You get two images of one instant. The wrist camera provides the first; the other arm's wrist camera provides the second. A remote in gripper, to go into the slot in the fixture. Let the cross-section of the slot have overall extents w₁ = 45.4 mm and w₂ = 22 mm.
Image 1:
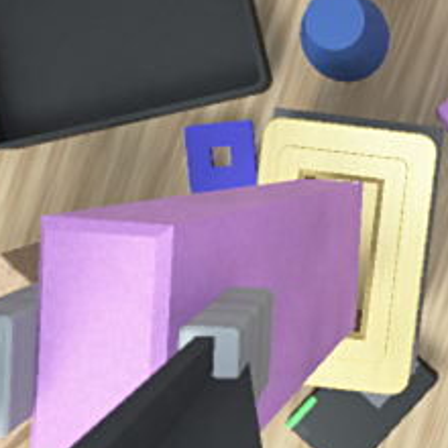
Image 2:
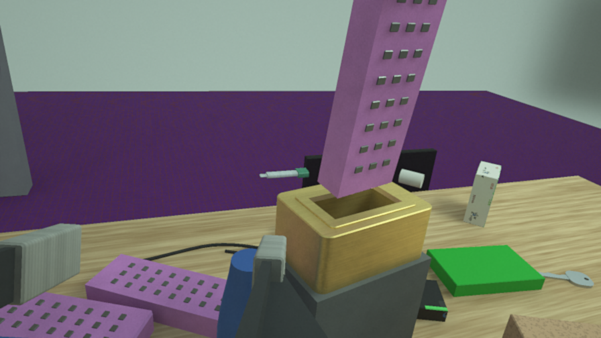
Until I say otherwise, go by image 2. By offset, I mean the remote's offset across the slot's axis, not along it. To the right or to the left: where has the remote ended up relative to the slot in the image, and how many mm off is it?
To the left, 2 mm

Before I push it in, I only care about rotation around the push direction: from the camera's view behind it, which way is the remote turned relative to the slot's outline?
Counterclockwise

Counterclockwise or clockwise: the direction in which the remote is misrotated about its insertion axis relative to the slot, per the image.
counterclockwise

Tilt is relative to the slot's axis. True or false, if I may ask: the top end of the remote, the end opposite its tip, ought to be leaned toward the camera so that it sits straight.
False

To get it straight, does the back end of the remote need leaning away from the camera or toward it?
Away from the camera

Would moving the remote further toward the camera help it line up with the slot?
No

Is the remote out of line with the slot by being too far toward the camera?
Yes

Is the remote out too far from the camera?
No

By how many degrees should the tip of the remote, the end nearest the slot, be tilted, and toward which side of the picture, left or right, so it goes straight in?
5.1° to the right

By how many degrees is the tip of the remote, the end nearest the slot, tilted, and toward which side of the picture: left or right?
5.1° to the left
